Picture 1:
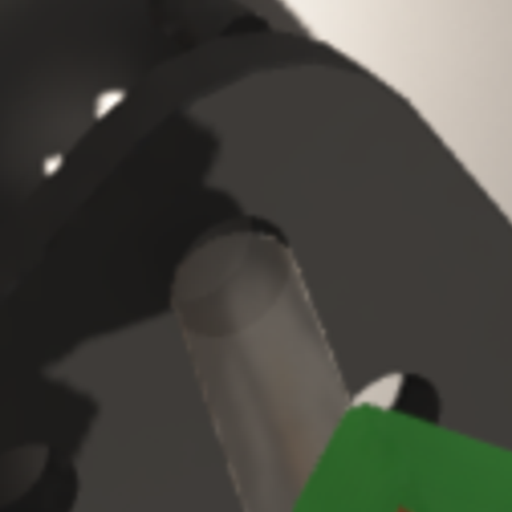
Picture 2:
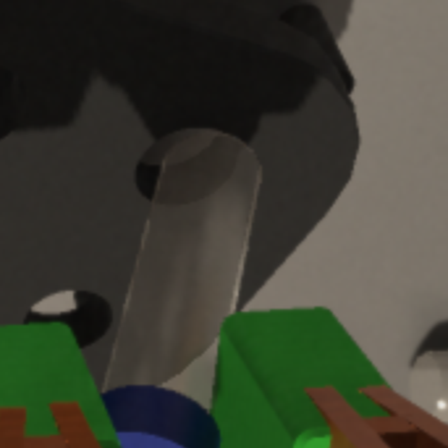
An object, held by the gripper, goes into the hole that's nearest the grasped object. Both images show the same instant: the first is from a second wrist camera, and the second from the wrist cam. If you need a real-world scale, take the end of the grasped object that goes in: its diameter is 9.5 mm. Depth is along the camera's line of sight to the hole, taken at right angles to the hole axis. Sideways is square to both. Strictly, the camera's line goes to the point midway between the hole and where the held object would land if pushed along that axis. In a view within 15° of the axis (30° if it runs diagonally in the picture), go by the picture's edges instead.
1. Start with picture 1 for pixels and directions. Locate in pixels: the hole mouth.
(231, 277)
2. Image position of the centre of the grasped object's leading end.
(229, 273)
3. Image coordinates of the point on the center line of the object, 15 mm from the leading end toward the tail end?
(286, 426)
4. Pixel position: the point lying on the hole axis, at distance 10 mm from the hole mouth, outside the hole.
(294, 335)
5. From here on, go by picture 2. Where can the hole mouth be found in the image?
(185, 167)
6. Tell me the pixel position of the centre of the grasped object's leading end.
(212, 166)
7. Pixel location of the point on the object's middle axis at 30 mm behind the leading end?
(161, 383)
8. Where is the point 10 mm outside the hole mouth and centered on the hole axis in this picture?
(208, 234)
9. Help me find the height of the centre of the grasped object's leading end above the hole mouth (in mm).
3.5 mm
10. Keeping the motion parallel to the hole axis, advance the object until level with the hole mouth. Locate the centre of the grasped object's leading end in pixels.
(204, 144)
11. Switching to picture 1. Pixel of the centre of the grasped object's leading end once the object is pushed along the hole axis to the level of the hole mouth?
(208, 254)
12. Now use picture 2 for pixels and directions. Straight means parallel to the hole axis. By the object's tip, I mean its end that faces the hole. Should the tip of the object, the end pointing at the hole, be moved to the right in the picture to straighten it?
No
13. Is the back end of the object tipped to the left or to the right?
left
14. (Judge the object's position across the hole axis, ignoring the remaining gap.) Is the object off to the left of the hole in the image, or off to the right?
It's off to the right.
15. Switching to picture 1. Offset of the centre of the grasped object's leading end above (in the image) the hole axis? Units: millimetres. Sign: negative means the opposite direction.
0.1
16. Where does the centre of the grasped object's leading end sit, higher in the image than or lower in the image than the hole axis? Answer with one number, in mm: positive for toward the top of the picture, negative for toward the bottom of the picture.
0.1
